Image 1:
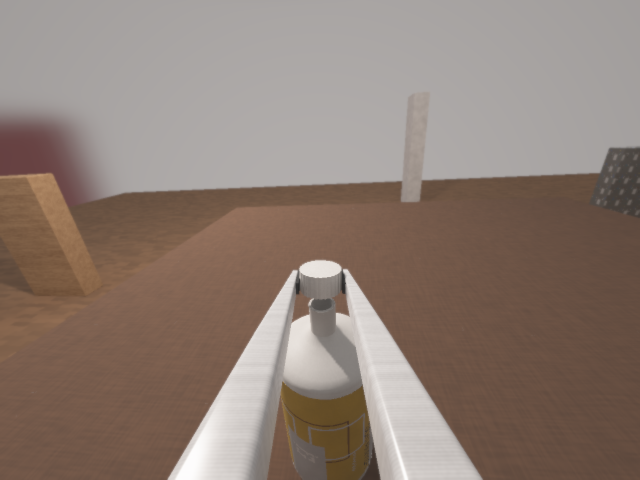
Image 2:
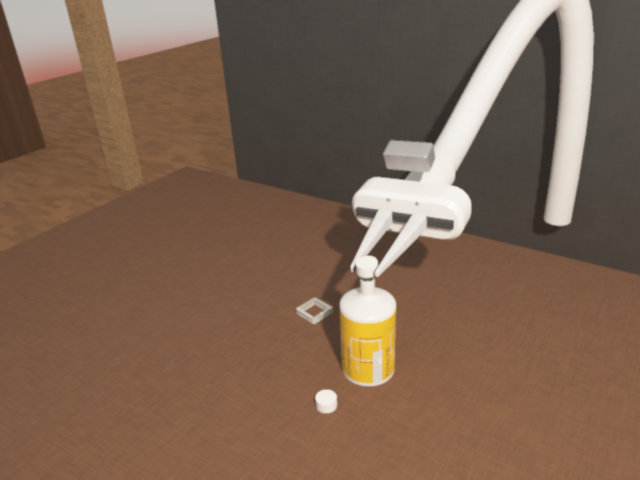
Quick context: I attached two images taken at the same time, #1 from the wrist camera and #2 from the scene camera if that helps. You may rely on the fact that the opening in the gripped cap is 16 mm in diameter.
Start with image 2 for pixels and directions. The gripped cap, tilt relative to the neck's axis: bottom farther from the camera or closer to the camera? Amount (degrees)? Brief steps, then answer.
If it were straight, the gripped cap would be seen about 57° from end-on
It's seen about 54° from end-on
Its top leans 57 - 54 = 3° closer to the camera, so its bottom points farther from the camera
Answer: Farther, 3°
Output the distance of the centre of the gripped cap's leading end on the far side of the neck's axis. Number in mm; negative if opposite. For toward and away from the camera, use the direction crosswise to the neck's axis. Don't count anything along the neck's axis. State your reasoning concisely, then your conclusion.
Image 2: bottom at [367, 271], neck at [367, 279]
Image 1: bottom at [320, 288], neck at [321, 303]
Let g be the gap along the axis, d the offset away from image 2's camera, and s the offset to the right in image 2
s ≈ 0.0 mm
In image 2 it looks 7.6 mm out along the axis: 0.84 g + 0.55 d = 7.6
In image 1 it looks 7.5 mm out along the axis: 0.8 g - 0.56 d - 0.23 s = 7.5
Solving: g = 9.2 mm, d = -0.2 mm
Answer: -0.2
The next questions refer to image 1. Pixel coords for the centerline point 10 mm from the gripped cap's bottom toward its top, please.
[320, 271]
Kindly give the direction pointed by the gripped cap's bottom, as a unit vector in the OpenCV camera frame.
[0.02, 0.96, 0.29]
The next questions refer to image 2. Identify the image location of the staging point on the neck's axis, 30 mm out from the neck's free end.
[367, 253]
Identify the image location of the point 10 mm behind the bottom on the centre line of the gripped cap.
[366, 263]
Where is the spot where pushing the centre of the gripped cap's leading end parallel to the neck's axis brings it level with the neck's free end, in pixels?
[367, 279]
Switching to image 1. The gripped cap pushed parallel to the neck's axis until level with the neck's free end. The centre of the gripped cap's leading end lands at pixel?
[321, 303]
